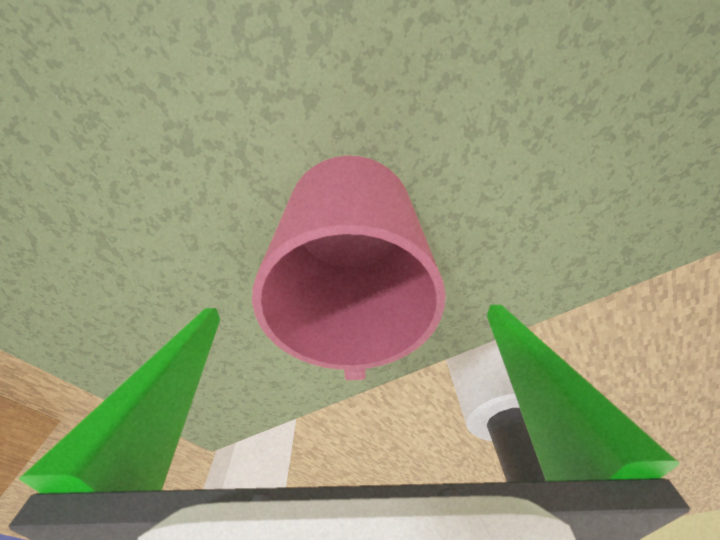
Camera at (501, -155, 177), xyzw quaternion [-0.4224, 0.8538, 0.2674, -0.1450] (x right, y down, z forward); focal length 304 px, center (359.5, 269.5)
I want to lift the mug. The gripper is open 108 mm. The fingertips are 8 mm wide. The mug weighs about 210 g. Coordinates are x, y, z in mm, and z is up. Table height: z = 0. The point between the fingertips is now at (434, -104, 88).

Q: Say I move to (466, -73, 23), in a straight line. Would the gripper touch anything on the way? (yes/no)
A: yes

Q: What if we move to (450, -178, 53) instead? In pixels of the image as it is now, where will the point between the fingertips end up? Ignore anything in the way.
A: (479, 138)

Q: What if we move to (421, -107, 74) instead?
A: (375, 304)

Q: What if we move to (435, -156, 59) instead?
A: (451, 206)

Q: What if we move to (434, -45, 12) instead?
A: (283, 273)
